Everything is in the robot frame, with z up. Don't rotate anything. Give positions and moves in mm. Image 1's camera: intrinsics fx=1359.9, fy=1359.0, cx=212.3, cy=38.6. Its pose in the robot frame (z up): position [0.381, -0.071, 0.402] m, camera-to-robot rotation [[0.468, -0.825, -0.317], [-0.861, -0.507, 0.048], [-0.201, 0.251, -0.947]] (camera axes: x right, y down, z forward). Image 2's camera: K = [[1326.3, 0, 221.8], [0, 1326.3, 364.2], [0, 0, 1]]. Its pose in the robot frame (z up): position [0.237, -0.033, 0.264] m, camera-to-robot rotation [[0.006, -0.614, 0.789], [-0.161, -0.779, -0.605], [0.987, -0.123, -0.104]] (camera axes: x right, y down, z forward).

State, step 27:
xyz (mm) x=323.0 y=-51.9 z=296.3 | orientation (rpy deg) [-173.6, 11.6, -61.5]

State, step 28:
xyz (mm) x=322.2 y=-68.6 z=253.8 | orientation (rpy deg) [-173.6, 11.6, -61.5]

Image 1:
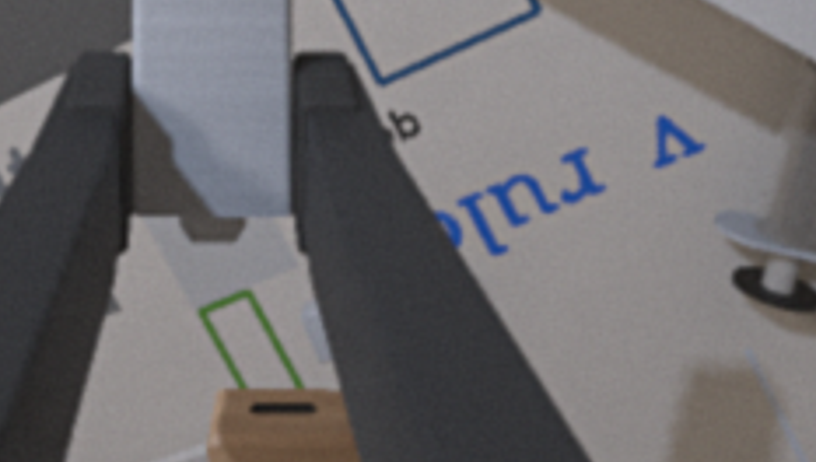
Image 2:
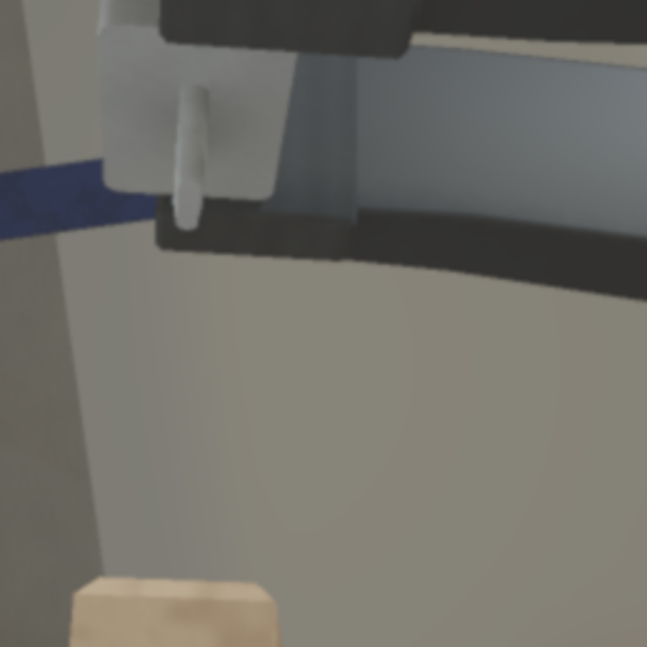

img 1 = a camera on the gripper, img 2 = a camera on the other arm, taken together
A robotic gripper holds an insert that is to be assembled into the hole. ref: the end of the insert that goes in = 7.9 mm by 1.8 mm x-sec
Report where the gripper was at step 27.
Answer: x=323.0 y=-51.9 z=296.3

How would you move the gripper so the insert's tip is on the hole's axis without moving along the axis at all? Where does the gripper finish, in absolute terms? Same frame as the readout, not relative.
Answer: x=325.9 y=-74.6 z=253.7

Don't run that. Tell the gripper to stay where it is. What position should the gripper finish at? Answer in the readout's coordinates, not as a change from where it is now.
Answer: x=322.2 y=-68.6 z=253.8
